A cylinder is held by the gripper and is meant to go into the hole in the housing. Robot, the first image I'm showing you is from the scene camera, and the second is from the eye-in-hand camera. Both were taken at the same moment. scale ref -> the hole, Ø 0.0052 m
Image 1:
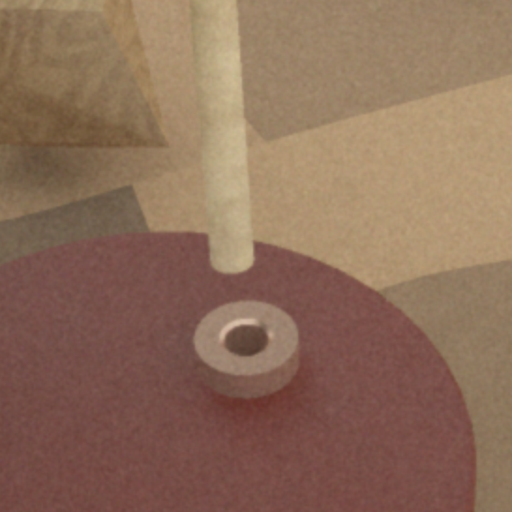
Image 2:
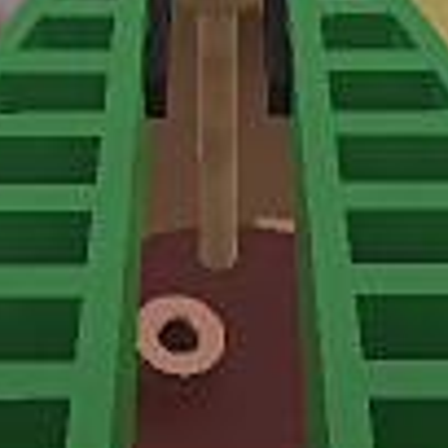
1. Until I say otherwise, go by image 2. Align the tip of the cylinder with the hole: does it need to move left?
yes
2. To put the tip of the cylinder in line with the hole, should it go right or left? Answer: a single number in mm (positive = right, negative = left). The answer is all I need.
-3
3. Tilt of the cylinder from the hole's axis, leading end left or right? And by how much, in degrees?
8.5° right
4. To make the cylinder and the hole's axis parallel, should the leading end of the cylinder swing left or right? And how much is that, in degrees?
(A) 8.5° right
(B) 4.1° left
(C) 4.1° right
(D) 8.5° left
D
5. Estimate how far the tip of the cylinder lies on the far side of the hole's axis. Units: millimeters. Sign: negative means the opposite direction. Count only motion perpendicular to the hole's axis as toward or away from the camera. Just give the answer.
-1
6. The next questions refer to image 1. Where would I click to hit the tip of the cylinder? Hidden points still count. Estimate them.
(232, 260)
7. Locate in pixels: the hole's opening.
(246, 337)
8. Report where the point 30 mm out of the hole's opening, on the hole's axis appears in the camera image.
(233, 139)
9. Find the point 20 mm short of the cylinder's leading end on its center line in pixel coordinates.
(220, 104)
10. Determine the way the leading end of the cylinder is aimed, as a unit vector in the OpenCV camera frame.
[0.12, 0.80, 0.58]
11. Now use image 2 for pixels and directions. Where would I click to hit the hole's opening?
(179, 333)
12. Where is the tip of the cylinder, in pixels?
(218, 255)
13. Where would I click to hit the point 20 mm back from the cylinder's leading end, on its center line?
(217, 129)
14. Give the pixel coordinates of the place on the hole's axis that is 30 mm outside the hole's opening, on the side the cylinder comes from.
(212, 154)
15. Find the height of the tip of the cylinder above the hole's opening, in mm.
15
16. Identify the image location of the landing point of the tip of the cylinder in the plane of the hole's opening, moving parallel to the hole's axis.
(201, 344)
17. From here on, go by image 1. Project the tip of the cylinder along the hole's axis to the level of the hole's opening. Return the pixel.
(238, 356)
